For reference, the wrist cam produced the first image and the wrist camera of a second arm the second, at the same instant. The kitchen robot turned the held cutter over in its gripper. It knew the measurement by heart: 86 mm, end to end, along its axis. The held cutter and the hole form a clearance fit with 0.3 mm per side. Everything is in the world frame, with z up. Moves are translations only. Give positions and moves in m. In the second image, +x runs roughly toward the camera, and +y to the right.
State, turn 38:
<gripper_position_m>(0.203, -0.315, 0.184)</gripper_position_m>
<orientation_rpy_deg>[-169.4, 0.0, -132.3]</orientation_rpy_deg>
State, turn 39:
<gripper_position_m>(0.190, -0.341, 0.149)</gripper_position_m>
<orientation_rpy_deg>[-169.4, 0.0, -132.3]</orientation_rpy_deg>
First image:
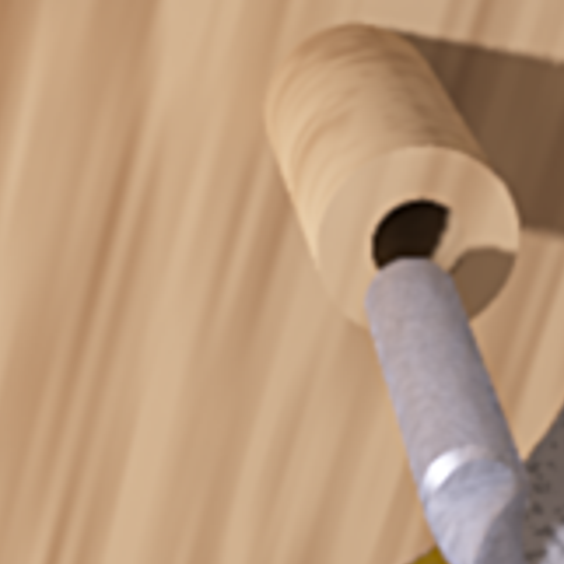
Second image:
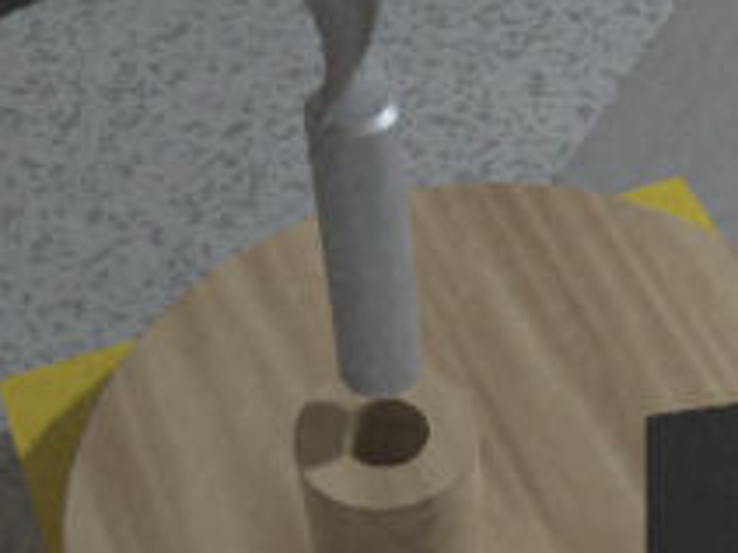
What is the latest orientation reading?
[-169.4, 0.0, -132.3]
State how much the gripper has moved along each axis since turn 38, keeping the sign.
(-0.013, -0.026, -0.035)
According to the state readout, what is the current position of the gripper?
(0.190, -0.341, 0.149)
